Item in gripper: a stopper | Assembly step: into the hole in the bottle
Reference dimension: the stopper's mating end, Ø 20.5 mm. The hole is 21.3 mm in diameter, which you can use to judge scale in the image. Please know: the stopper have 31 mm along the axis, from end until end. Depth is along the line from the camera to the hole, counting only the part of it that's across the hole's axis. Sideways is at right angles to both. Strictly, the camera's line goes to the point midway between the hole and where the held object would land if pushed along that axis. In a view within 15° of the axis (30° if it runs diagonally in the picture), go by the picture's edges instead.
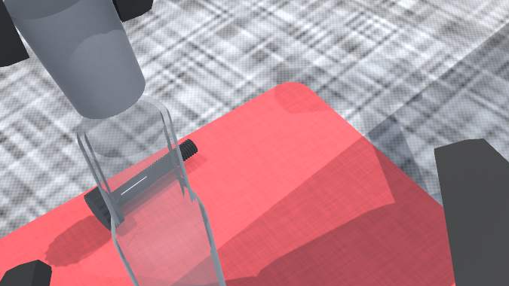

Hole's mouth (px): [124, 127]
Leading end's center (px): [110, 92]
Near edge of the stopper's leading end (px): [117, 114]
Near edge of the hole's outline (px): [134, 154]
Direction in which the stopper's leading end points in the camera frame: [0.20, 0.61, 0.76]
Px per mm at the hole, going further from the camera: 2.7
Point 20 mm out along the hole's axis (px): [103, 71]

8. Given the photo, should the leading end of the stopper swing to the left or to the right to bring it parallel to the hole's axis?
Left

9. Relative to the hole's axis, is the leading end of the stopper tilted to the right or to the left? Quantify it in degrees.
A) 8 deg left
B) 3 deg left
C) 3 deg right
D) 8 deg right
D

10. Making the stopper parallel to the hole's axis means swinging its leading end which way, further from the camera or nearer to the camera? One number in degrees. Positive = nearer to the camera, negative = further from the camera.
-6

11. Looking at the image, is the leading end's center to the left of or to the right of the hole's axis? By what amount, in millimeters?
Left, 0.4 mm
